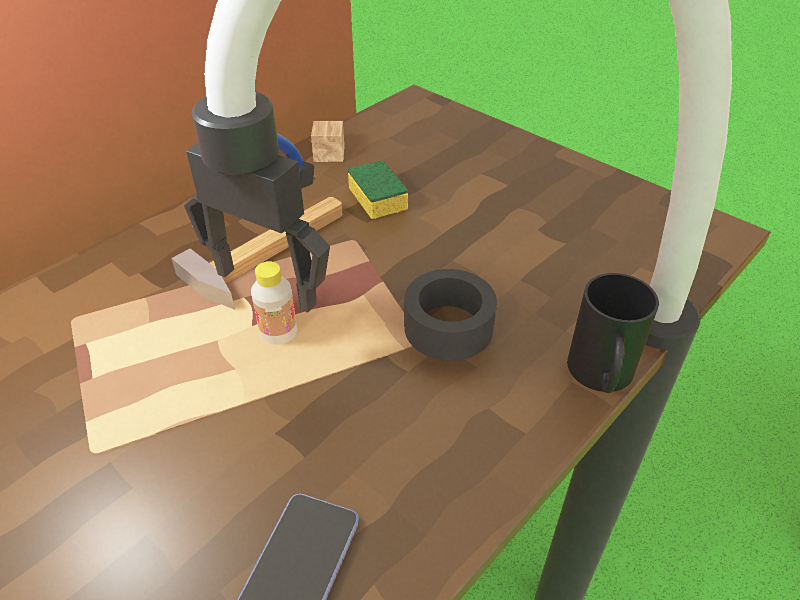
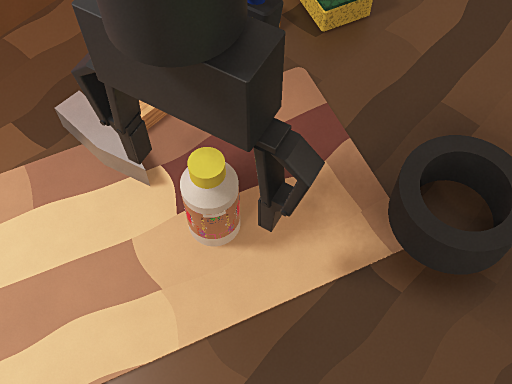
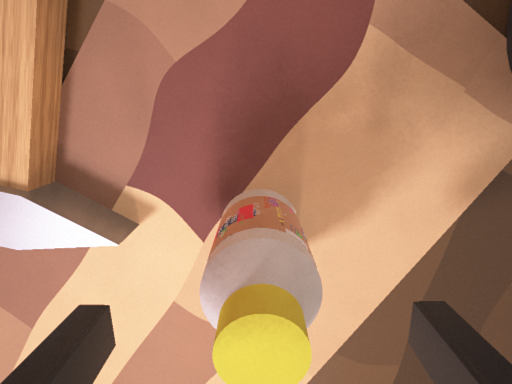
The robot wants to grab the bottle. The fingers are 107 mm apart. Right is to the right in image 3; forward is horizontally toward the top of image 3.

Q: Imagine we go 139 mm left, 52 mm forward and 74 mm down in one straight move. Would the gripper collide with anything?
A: Yes.
